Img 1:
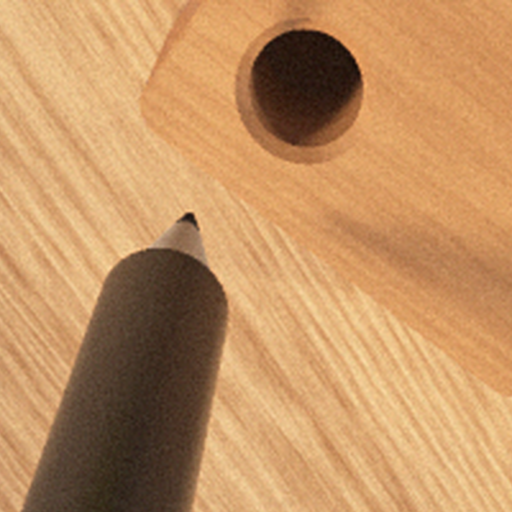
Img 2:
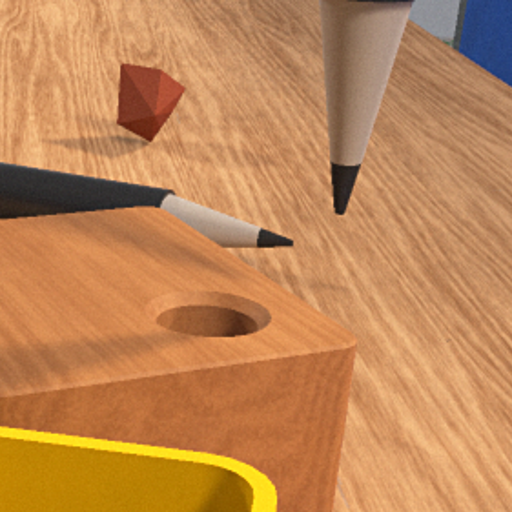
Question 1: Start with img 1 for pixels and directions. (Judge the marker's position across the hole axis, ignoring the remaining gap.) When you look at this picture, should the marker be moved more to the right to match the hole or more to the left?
right
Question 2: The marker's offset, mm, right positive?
-12.2 mm
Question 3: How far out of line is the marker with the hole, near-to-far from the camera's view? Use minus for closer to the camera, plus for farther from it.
+16.9 mm
